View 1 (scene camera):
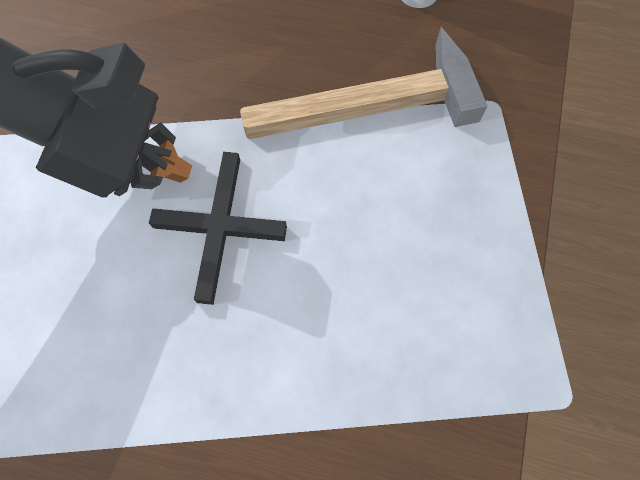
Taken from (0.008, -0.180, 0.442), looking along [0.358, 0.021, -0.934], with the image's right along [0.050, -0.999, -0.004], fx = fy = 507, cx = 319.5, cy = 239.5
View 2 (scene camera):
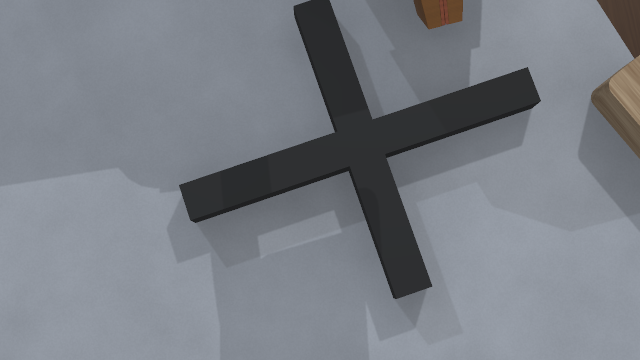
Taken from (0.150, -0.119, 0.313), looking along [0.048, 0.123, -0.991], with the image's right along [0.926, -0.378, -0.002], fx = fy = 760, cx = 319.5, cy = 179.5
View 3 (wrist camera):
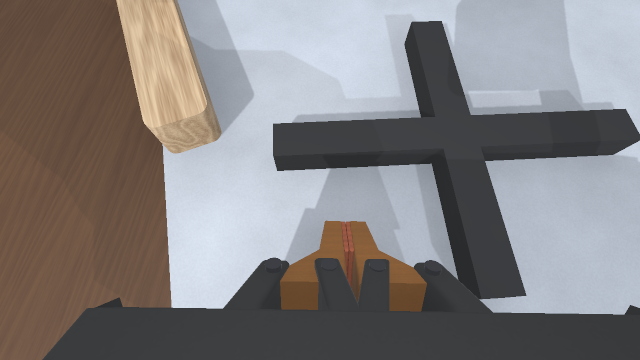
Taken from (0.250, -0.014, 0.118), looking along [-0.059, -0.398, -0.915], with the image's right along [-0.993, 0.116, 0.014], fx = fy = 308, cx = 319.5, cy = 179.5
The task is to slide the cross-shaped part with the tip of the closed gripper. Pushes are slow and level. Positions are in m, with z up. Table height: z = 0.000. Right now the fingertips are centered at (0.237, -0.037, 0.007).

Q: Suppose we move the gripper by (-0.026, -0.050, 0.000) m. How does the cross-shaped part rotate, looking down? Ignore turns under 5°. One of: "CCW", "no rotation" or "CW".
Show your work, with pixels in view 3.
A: The push goes from (344, 241) to (386, 120).
In view 3, it goes mostly up.
The center of mass is at (450, 140).
The push's line passes left of the center of mass.
Pushing up, left of the center of mass, turns it clockwise.
Answer: CW
